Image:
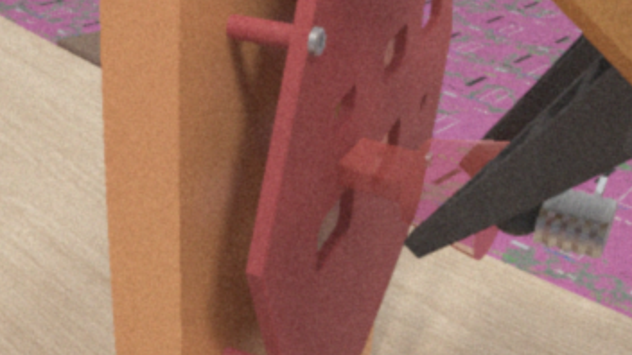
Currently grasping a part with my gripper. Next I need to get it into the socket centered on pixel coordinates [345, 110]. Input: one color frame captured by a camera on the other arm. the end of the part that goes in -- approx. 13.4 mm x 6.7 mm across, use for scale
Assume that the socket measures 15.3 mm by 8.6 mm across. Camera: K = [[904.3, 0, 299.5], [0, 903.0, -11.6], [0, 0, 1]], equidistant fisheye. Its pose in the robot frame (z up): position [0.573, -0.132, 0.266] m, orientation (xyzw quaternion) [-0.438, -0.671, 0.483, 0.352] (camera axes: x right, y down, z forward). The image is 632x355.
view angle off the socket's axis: 74 deg
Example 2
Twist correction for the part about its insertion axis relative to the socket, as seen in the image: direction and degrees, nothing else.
clockwise 7°
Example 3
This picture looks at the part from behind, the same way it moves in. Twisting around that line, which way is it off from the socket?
Counterclockwise.
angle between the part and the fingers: 52 deg
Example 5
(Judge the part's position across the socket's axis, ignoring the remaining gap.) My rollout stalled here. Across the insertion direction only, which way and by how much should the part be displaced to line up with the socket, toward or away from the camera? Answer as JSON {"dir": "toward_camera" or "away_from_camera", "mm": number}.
{"dir": "toward_camera", "mm": 10}
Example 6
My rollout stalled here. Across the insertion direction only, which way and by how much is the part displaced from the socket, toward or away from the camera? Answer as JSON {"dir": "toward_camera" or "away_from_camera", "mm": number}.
{"dir": "away_from_camera", "mm": 10}
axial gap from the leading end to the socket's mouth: 1 mm
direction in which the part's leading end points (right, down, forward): [-0.88, -0.18, 0.45]
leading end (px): (350, 160)
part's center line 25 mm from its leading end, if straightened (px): (453, 182)
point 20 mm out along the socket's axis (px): (430, 127)
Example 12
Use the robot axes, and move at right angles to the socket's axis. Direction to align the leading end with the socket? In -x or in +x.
+x
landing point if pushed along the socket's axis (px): (346, 160)
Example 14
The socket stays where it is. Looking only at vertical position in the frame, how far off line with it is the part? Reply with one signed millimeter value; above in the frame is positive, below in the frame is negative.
-11 mm
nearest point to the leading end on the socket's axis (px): (349, 111)
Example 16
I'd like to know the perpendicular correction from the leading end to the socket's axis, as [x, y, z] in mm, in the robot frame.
[4.2, 0.0, 14.5]
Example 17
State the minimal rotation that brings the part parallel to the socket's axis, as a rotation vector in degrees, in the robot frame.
[0, 0, 7]
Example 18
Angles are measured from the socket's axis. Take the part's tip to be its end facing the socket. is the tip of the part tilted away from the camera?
yes
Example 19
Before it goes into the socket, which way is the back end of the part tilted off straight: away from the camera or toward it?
The back end is tilted 6° toward the camera.
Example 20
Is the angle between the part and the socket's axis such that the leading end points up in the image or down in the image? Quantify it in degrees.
3 deg up
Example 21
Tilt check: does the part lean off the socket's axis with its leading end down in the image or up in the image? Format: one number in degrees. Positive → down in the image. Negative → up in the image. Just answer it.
-3
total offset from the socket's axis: 15 mm
